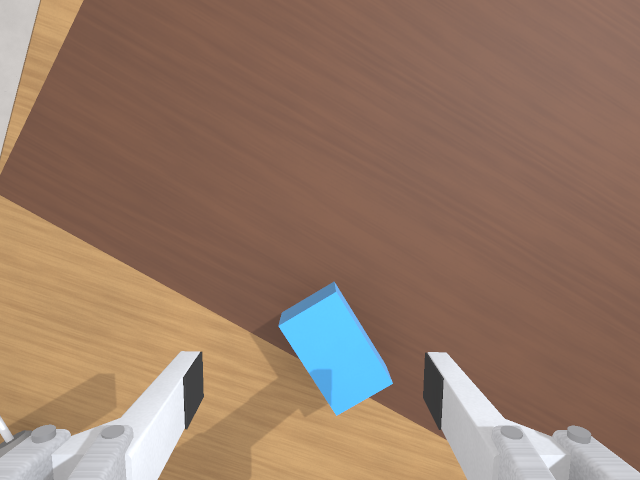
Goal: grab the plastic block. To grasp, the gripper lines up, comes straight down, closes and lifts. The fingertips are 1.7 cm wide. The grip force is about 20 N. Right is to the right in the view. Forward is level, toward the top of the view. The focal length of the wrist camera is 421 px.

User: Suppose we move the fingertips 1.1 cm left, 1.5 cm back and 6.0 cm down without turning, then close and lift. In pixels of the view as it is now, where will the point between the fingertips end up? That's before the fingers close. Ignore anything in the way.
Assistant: [292, 347]

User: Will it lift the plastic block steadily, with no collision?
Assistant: No.
